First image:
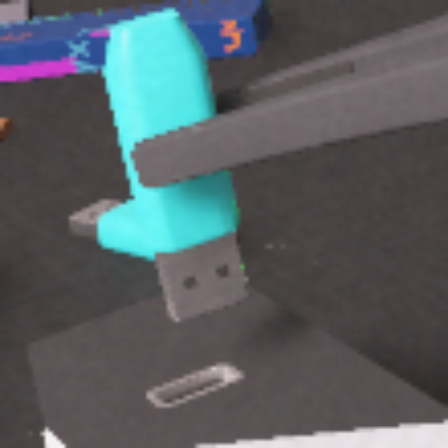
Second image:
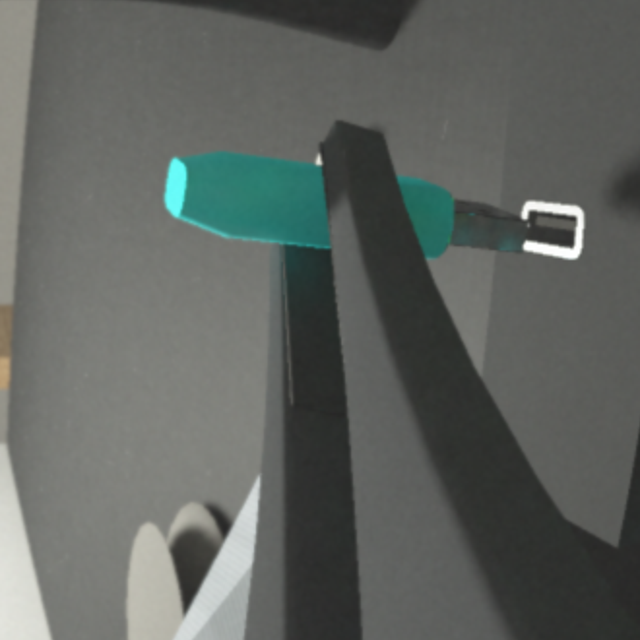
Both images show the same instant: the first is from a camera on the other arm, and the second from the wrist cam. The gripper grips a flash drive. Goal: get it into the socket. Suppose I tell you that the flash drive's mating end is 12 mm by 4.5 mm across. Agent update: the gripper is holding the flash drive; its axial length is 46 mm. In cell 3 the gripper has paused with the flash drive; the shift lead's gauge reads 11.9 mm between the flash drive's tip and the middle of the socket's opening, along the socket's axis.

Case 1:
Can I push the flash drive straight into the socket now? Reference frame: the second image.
Not yet. Tilt the flash drive's rear end 3 deg down in the image, pivoting on its tip. Roll it 8 deg counterclockwise, as seen from its rear end. Move the flash drive 5 mm away from the camera. Then slide it straight in.

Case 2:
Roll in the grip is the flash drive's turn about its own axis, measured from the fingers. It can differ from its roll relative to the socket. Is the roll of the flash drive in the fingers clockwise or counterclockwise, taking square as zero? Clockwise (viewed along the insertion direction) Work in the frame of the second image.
Counterclockwise
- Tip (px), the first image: (209, 306)
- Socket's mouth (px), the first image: (194, 385)
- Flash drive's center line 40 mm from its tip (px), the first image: (153, 61)
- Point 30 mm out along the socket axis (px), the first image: (162, 208)
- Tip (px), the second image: (504, 227)
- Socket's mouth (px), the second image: (550, 228)
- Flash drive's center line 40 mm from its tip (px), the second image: (225, 193)
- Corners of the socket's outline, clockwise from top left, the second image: (527, 208), (578, 215), (575, 250), (524, 241)
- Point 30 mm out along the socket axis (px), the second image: (372, 217)
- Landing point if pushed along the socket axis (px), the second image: (570, 231)
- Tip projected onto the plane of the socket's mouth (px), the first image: (221, 374)
